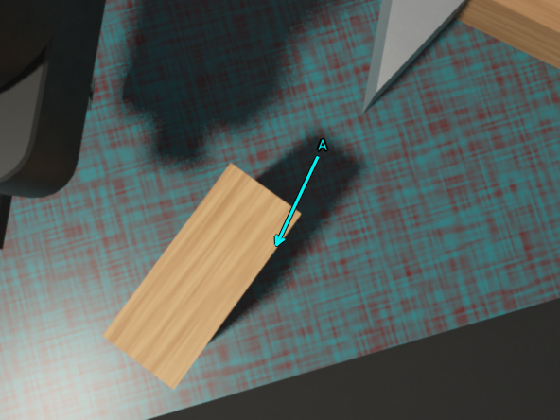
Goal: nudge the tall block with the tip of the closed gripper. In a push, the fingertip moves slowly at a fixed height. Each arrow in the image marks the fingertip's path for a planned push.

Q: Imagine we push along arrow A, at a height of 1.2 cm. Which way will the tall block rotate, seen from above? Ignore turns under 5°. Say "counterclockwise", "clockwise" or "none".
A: clockwise
